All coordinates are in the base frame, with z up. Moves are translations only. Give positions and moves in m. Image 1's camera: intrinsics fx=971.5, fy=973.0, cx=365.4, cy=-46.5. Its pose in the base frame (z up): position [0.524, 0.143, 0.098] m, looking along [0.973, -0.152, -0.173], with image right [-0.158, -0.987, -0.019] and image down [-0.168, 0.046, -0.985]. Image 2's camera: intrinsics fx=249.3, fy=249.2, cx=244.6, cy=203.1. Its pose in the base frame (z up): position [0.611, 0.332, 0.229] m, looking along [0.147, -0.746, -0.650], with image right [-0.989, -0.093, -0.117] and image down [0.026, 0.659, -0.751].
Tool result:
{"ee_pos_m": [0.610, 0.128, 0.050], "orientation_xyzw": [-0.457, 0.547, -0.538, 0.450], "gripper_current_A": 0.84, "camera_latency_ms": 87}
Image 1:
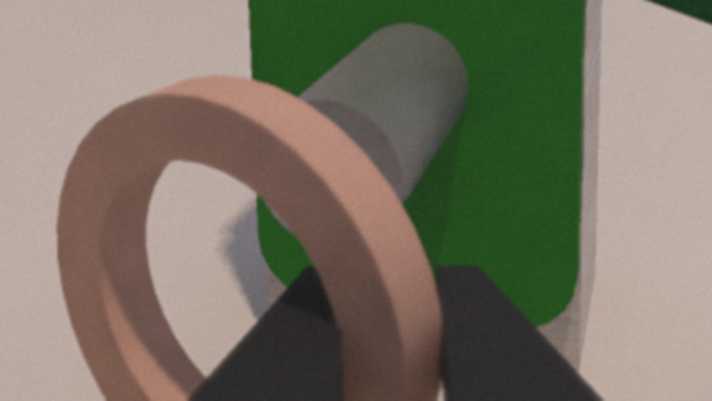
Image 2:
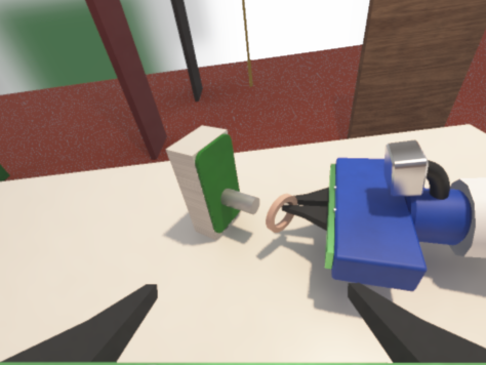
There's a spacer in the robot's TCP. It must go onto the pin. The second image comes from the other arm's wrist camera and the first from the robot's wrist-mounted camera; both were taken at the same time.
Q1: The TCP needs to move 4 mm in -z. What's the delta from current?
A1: [0.000, 0.000, -0.004]
